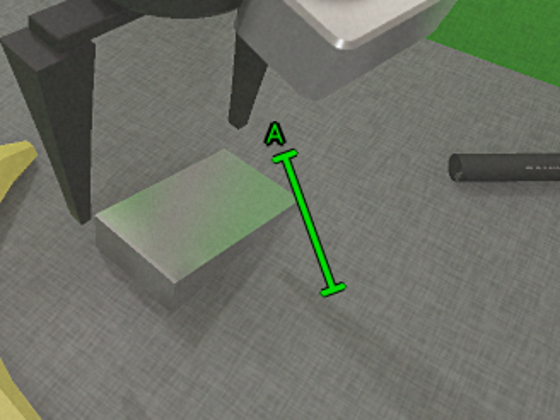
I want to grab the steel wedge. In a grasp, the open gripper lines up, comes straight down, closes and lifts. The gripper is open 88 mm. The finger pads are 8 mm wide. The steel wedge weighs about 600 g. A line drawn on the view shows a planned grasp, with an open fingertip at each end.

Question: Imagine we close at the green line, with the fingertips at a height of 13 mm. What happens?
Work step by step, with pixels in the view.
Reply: Open fingertips: [284, 156] and [333, 289]
Way in: clear.
Between the pads: nothing. They close 8 mm short of it.
Answer: The fingers miss it, and close on air.
